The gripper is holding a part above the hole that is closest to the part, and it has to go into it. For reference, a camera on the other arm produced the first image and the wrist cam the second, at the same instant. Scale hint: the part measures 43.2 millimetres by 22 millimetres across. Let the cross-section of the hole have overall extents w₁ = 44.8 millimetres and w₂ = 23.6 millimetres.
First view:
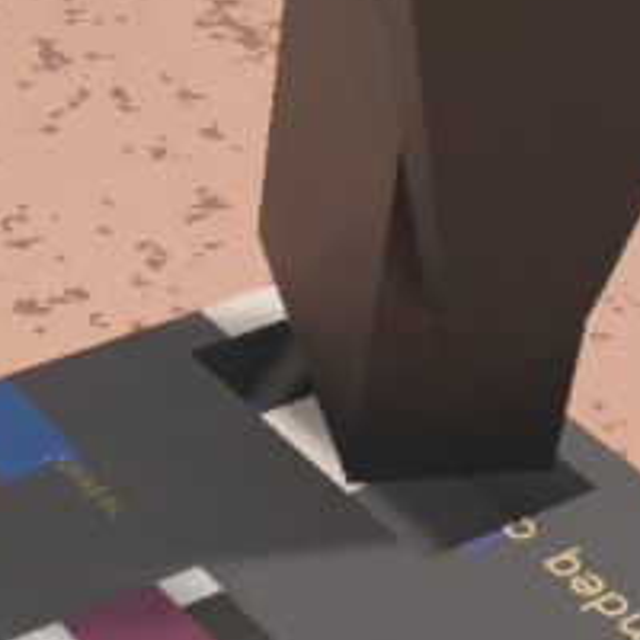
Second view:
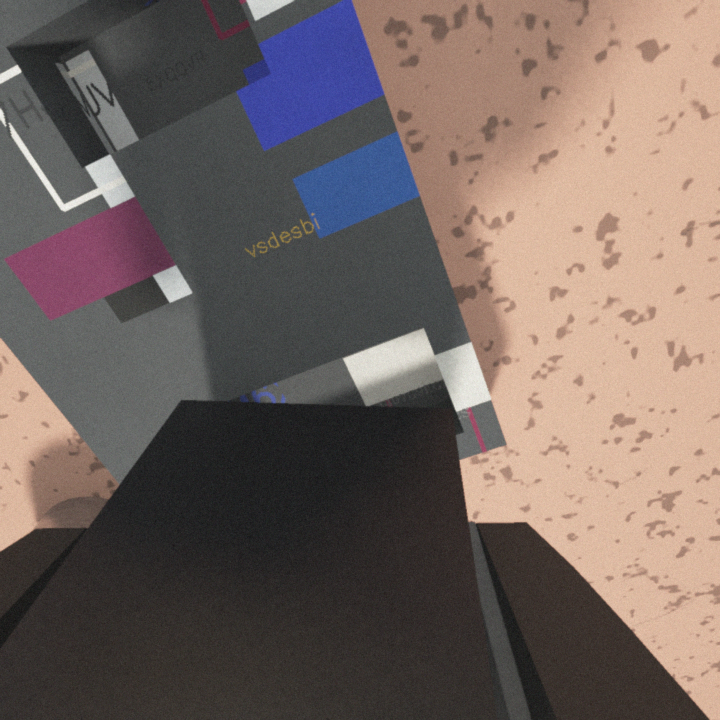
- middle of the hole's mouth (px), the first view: (387, 418)
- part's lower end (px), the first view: (398, 346)
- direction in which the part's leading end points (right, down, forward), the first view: [-0.11, 0.76, 0.65]
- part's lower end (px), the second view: (317, 458)
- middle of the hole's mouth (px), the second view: (331, 422)
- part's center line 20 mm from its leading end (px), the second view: (294, 556)
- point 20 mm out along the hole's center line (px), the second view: (325, 496)
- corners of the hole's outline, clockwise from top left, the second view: (196, 412), (423, 326), (464, 432), (256, 502)
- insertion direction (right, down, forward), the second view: [0.00, -0.44, 0.90]
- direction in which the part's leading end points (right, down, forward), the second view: [0.08, -0.48, 0.88]
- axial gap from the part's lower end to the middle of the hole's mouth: 11 mm
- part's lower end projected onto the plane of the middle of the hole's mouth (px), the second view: (321, 422)
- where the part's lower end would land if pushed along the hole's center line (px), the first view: (390, 427)

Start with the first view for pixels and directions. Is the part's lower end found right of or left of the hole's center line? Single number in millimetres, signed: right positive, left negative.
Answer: 0

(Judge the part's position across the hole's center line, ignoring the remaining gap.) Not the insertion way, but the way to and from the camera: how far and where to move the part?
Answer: 2 mm farther from the camera

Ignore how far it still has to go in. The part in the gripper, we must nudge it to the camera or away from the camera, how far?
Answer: Away from the camera, 2 mm.

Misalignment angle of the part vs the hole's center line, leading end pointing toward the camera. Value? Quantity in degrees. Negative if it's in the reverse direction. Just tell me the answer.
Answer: -4

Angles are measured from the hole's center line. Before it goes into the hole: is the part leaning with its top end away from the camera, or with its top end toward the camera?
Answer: toward

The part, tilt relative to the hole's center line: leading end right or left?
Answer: left

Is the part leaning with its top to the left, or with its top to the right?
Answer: Top to the right

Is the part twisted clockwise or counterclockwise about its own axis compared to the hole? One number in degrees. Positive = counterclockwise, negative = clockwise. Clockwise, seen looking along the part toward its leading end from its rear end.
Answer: -22

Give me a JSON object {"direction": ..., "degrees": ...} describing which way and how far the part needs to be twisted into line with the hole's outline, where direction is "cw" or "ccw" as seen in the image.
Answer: {"direction": "ccw", "degrees": 22}

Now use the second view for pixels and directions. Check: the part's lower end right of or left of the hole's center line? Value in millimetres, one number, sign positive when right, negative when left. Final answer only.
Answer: -2
